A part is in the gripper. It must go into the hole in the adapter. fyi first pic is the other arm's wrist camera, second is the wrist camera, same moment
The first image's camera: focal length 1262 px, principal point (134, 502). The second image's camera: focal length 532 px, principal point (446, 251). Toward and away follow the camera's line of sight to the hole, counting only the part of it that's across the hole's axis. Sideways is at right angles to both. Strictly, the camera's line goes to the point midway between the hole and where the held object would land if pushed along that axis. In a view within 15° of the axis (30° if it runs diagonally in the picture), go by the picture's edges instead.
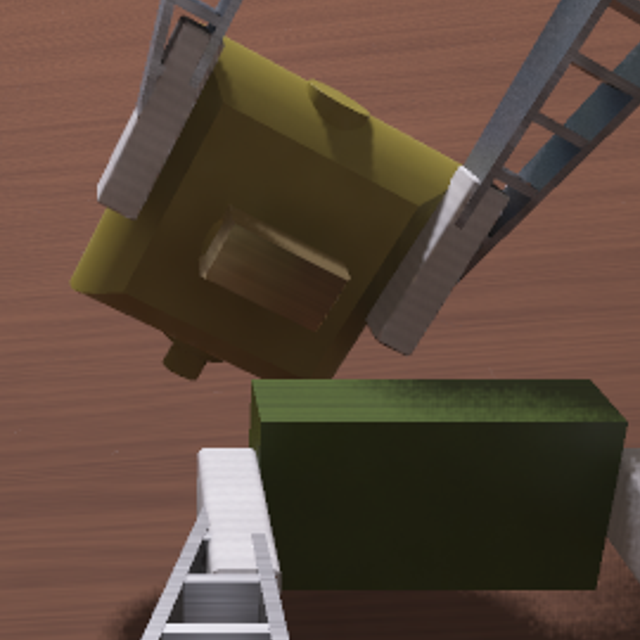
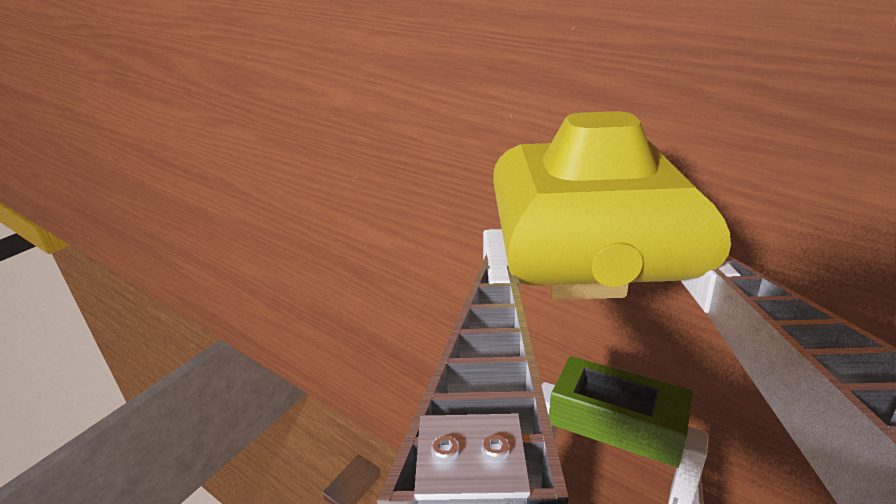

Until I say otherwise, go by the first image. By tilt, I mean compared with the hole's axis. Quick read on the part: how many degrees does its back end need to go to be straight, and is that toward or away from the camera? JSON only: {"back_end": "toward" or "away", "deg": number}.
{"back_end": "away", "deg": 3}
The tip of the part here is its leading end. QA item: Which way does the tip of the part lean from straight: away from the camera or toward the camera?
The tip leans 3° away from the camera.
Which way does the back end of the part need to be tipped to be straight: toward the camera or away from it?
The back end needs to be tipped away from the camera.
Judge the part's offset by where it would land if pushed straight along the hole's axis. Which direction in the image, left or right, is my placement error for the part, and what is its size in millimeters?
Left, 8 mm
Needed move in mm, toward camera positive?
-17 mm
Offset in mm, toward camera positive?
17 mm
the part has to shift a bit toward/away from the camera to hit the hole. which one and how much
away, 17 mm
